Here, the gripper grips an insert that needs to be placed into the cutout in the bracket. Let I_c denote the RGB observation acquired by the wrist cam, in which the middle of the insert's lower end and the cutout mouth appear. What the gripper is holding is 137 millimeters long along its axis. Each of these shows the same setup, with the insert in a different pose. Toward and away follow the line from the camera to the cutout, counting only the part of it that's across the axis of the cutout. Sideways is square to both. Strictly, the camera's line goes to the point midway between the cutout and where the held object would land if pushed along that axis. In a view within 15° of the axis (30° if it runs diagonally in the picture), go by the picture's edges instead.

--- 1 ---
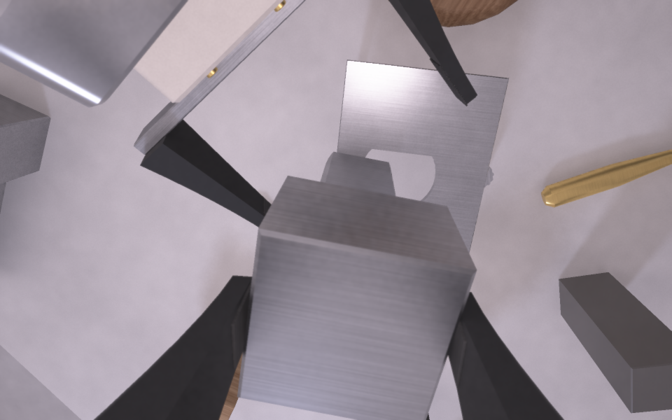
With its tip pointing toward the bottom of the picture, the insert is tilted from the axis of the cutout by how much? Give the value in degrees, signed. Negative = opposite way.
-2

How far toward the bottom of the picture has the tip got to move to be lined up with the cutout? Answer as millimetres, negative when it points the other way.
0.1

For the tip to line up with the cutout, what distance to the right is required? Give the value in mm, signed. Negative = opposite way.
21.3

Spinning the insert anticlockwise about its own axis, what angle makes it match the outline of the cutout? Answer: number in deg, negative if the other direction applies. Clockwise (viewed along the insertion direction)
4
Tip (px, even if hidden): (357, 174)
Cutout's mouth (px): (398, 175)

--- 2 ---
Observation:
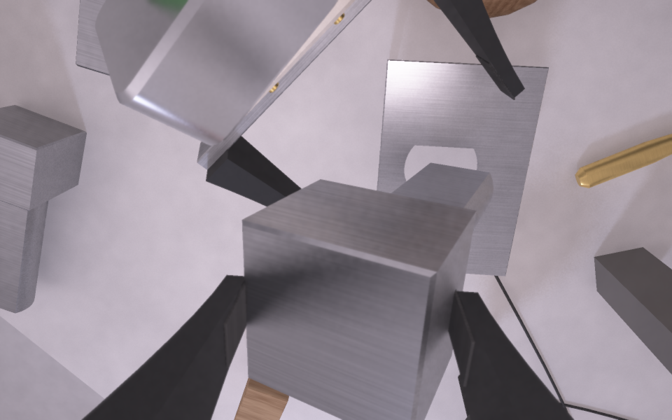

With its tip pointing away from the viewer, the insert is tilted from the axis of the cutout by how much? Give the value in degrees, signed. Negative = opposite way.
14

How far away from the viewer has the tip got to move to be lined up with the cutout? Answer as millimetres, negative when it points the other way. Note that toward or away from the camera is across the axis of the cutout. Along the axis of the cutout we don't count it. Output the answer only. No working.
-5.6

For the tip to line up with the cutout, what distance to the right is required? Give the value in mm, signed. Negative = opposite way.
-2.4

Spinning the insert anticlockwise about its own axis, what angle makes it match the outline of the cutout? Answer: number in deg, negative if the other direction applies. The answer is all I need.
0
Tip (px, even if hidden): (456, 186)
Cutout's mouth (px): (441, 169)

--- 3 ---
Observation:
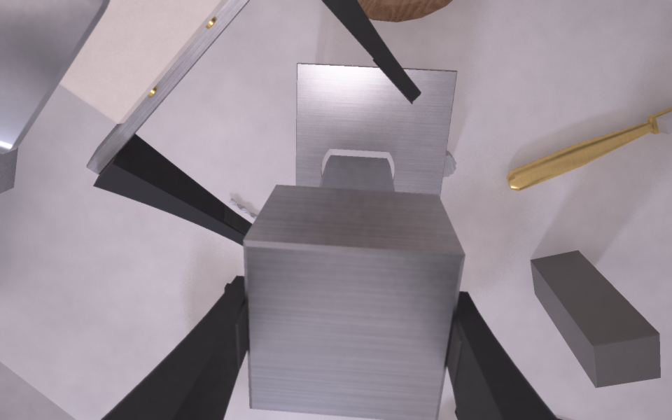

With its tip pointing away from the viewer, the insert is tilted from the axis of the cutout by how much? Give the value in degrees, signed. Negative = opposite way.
0

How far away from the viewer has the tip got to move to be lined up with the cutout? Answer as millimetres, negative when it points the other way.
0.0

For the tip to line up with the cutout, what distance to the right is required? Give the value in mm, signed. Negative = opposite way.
0.0

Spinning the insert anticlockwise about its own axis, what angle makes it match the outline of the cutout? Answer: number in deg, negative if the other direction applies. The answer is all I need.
0
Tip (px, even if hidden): (357, 174)
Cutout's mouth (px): (357, 172)
